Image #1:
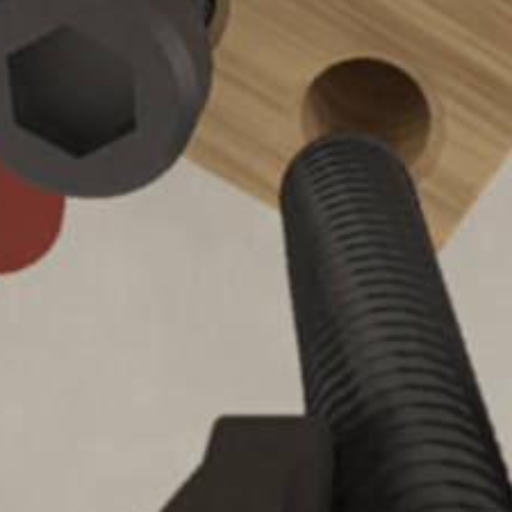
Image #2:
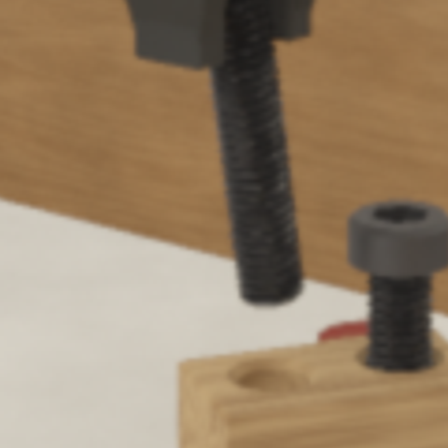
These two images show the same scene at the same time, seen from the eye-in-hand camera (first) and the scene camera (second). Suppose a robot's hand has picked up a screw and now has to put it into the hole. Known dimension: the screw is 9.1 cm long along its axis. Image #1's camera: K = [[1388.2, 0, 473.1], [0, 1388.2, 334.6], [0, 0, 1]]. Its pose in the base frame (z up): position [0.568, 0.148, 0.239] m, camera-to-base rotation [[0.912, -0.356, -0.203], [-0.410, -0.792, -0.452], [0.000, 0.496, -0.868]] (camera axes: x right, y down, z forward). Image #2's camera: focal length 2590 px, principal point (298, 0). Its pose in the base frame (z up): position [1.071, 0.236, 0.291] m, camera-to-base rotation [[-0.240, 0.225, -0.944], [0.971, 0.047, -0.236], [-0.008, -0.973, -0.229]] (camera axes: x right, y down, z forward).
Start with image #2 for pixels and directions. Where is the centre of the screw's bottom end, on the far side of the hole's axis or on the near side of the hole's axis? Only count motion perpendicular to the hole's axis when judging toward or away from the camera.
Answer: far side
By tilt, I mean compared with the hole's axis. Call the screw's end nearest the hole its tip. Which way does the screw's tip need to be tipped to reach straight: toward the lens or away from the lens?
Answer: Toward the lens, by 8°.
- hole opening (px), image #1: (364, 126)
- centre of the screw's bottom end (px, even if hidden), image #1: (345, 192)
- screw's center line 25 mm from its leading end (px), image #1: (367, 289)
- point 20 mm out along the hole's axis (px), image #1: (352, 189)
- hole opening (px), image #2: (272, 374)
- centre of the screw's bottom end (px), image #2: (272, 293)
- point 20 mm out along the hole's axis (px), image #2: (271, 292)
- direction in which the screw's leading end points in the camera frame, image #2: [0.11, 0.93, 0.36]
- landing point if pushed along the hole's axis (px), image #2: (272, 372)
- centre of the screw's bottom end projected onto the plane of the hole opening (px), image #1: (357, 131)
